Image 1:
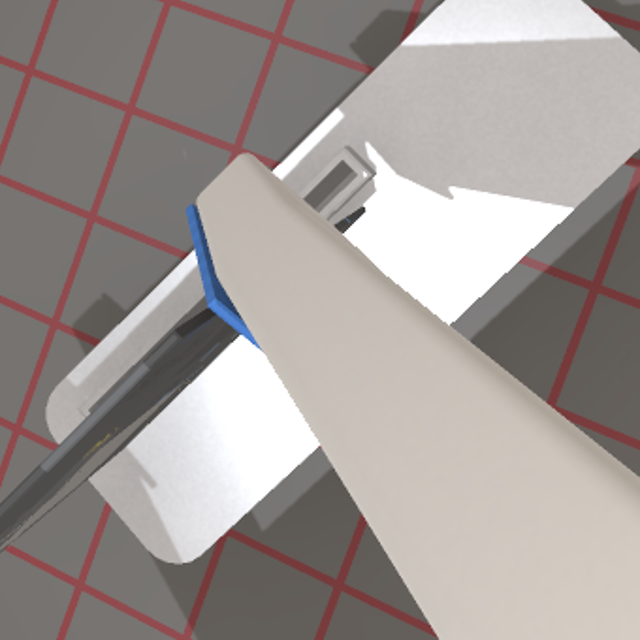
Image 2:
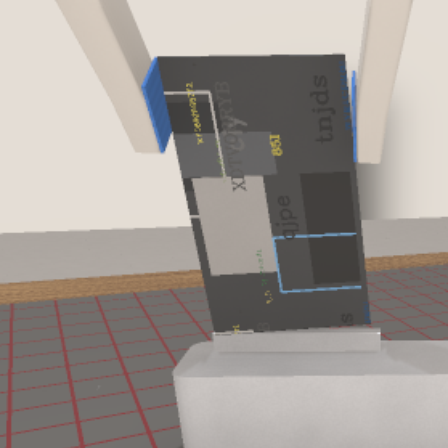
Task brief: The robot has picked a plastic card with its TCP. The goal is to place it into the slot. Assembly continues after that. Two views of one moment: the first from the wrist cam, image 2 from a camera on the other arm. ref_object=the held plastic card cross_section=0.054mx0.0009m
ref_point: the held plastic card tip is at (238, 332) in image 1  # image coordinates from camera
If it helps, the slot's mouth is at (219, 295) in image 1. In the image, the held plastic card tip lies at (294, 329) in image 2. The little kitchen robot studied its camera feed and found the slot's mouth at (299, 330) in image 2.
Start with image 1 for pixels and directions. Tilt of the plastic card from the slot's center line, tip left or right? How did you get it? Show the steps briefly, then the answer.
Tip at (238, 332)
50 mm back along its center line: (118, 426)
If it were straight, that would be at (141, 402)
The difference has a component of 23.7 px left
At about 8.66 px/mm, that's 23.7 / 8.66 = 2.7 mm
Its rear end leans asin(2.7 / 50) = 3° that way, so its tip points right
Answer: Right
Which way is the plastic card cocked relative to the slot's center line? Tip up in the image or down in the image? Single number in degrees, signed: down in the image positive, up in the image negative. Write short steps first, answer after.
Tip at (238, 332)
50 mm back along its center line: (118, 426)
If it were straight, that would be at (141, 402)
The difference has a component of 25.9 px down in the image
At about 9.17 px/mm, that's 25.9 / 9.17 = 2.8 mm
Its rear end leans asin(2.8 / 50) = 3° that way, so its tip points up in the image
Answer: -3
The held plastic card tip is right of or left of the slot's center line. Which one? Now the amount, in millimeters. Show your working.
Tip at (238, 332), slot at (219, 295)
Gap along the axis ≈ 2.3 mm
Pushed straight in, it lands at (242, 329)
Its miss has a component of 23.0 px right
Scale that way ≈ 6.45 px/mm
Offset = 23.0 / 6.45 = 3.6 mm
Answer: Right, 3.6 mm
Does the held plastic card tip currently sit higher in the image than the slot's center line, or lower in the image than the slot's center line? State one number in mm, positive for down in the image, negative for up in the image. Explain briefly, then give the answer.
Tip at (238, 332), slot at (219, 295)
Gap along the axis ≈ 2.3 mm
Pushed straight in, it lands at (242, 329)
Its miss has a component of 32.7 px down in the image
Scale that way ≈ 6.64 px/mm
Offset = 32.7 / 6.64 = 4.9 mm
Answer: 4.9
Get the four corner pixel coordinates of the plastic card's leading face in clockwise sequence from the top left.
(125, 439), (356, 212), (361, 216), (129, 443)
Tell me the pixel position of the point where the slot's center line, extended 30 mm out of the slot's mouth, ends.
(165, 325)
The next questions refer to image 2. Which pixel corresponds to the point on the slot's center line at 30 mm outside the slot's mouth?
(293, 247)
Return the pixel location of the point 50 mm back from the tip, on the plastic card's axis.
(272, 182)
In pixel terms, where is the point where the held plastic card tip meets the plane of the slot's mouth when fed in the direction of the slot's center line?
(294, 335)
